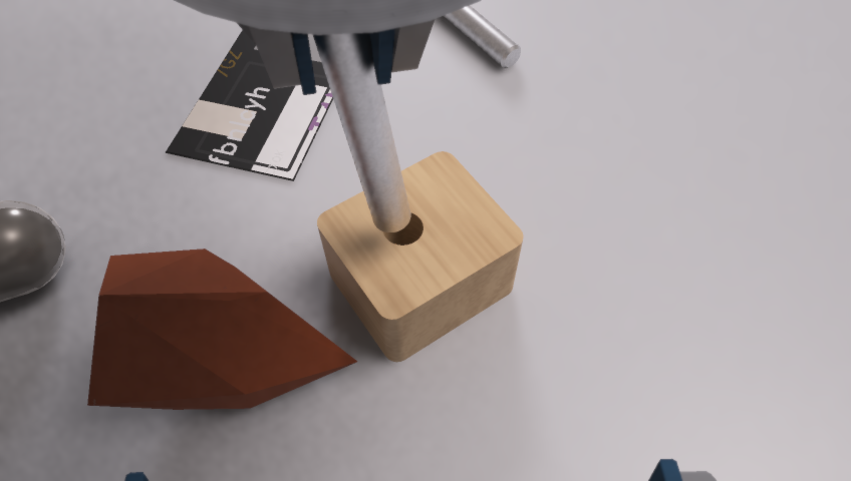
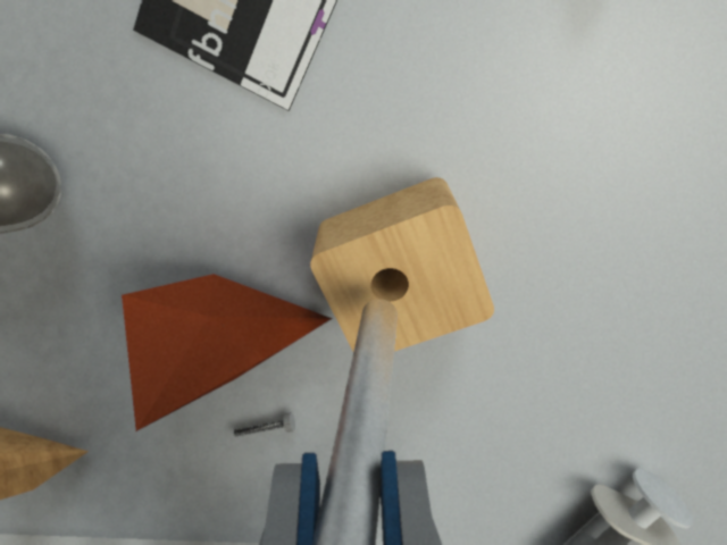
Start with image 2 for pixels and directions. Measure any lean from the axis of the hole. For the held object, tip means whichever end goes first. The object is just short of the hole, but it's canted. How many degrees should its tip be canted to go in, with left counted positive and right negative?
+6°
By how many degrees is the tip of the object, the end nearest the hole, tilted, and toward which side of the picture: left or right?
6° to the right
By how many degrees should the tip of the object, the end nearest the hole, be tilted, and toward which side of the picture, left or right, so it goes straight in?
6° to the left
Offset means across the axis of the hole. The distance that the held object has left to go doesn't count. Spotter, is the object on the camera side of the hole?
No
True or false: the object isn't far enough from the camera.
False
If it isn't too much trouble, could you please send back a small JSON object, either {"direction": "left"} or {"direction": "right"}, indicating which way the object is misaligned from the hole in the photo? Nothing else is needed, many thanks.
{"direction": "left"}
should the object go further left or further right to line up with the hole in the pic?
further right
